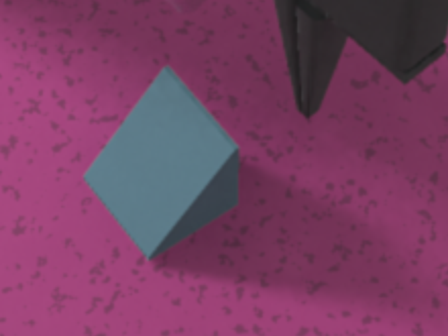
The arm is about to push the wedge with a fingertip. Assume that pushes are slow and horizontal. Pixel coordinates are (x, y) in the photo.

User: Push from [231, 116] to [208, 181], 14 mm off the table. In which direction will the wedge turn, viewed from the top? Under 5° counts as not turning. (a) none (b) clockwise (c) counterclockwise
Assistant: b
